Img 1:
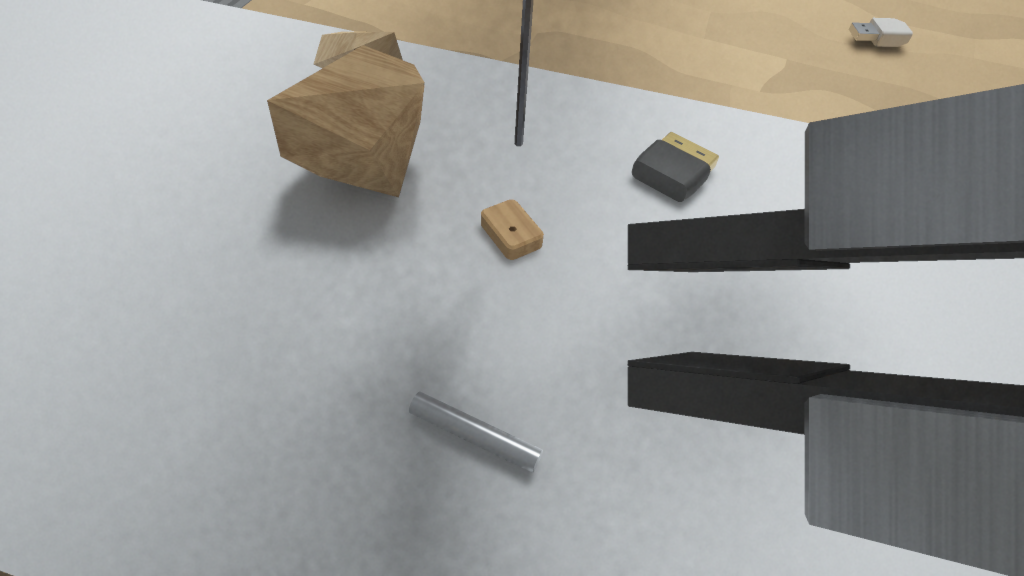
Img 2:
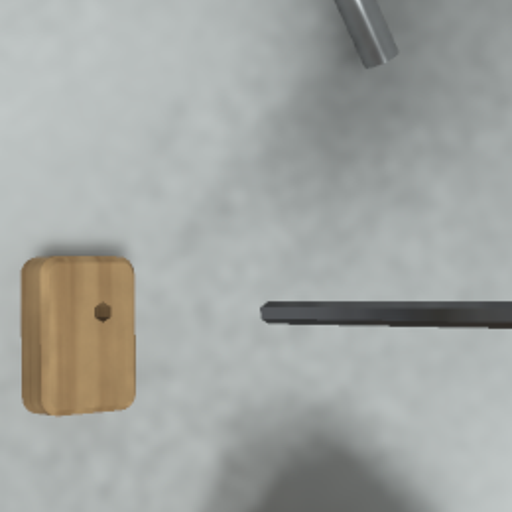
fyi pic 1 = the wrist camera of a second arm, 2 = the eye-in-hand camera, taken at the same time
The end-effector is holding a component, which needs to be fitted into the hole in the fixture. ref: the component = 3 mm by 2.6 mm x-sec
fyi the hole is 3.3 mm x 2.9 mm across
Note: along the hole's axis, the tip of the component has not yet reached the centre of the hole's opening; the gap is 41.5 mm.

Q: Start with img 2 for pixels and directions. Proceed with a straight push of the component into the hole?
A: Yes. It's lined up and straight, so slide it straight in.
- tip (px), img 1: (518, 144)
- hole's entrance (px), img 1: (512, 228)
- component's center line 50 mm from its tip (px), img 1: (528, 1)
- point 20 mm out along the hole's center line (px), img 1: (515, 191)
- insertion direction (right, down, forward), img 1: [-0.05, 0.63, 0.78]
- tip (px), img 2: (267, 312)
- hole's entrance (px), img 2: (102, 312)
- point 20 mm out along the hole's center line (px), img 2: (175, 312)
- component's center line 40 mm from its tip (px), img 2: (492, 314)
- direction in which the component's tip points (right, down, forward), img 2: [-0.70, 0.02, 0.71]
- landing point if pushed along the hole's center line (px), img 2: (103, 311)
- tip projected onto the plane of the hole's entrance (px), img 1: (512, 229)
